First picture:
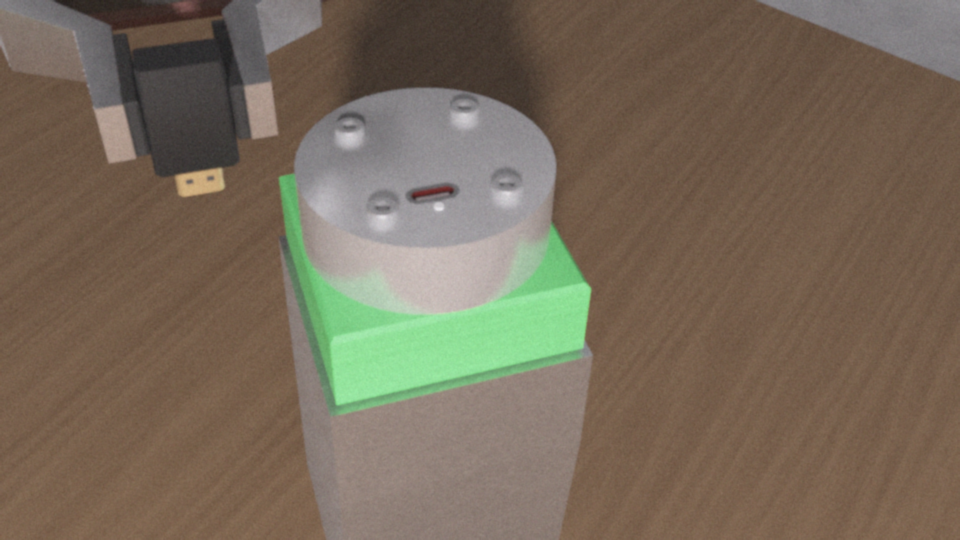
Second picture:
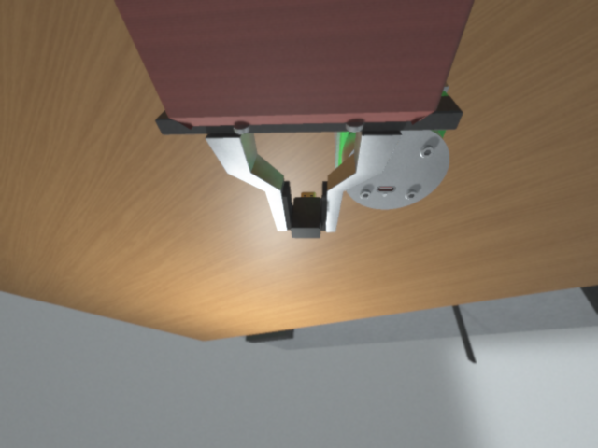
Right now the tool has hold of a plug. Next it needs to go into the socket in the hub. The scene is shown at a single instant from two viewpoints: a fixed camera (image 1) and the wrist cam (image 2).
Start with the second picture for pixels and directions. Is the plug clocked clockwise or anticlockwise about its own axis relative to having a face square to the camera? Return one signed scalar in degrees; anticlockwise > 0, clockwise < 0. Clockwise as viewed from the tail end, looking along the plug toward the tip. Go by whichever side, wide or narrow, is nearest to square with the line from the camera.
5

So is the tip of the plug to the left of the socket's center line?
yes

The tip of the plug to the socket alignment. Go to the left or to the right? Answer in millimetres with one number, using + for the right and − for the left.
41.6

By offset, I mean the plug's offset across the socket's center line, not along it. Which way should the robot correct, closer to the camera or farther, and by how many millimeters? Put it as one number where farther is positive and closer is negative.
+9.1 mm

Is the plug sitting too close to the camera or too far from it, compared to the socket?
Too close

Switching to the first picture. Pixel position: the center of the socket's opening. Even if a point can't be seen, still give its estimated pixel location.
(432,193)

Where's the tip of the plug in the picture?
(201,190)

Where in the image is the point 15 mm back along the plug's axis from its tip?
(189,121)

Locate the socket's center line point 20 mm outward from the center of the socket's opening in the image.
(432,107)

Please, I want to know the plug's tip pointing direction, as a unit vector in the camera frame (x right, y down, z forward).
[-0.03, 0.73, 0.68]

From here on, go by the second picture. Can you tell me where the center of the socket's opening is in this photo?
(385,189)

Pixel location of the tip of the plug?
(308,193)

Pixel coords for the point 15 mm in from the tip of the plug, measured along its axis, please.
(307,213)

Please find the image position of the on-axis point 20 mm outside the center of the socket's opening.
(392,215)

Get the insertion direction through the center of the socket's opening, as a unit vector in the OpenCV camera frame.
[0.08, -0.75, 0.66]

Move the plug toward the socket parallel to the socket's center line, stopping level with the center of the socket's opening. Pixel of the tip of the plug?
(309,184)

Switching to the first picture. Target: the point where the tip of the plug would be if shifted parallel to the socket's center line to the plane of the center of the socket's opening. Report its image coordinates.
(208,223)

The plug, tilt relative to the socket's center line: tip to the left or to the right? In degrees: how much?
0°
